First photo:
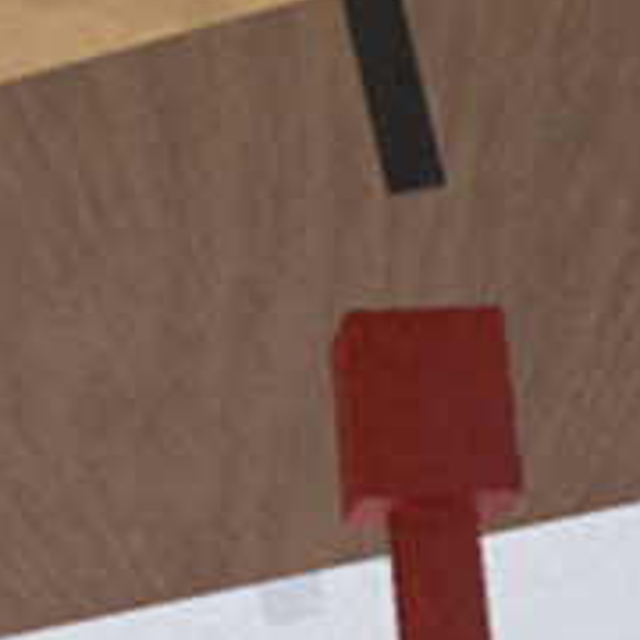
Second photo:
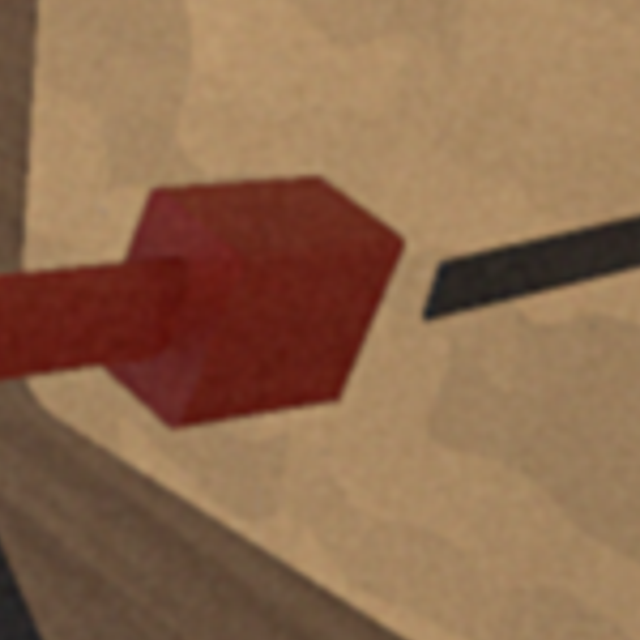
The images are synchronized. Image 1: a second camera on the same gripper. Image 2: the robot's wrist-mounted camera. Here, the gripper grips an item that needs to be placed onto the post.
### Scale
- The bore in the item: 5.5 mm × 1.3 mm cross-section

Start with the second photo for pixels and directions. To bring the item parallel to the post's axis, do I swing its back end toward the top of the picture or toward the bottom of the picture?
down

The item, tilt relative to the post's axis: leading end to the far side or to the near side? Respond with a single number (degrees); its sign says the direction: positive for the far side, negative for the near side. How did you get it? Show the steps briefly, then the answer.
Leading end at [329, 287]
20 mm back along its center line: [113, 314]
If it were straight, that would be at [91, 342]
The difference has a component of 25.1 px to the near side
At about 9.67 px/mm, that's 25.1 / 9.67 = 2.6 mm
Its back end leans asin(2.6 / 20) = 7° that way, so its leading end points to the far side
Answer: +7

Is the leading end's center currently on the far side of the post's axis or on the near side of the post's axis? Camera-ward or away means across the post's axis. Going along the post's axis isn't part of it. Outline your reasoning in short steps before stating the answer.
The second photo: leading end at [329, 287], post at [434, 290]
The first photo: leading end at [413, 326], post at [417, 190]
Let g be the gap along the axis, d the offset away from the second photo's camera, and s the offset downward in the second photo
s ≈ -1.8 mm
In the second photo it looks 6.5 mm out along the axis: 0.71 g + 0.7 d + 0.01 s = 6.5
In the first photo it looks 10.4 mm out along the axis: 0.94 g + 0.31 d - 0.15 s = 10.4
Solving: g = 11.6 mm, d = -2.4 mm
Answer: near side

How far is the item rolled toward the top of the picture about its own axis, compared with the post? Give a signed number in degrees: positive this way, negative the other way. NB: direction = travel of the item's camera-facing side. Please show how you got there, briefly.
Across its leading end, its midline runs from [295, 368] to [363, 204]
Matched to the post, that would run from [295, 368] to [363, 204]
So it's rolled about 0°
Answer: 0
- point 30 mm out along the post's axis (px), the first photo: [498, 538]
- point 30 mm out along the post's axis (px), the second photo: [96, 371]
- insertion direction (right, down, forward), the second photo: [0.85, -0.09, 0.52]
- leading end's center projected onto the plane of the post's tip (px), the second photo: [452, 259]
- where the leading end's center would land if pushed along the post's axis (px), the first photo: [382, 193]
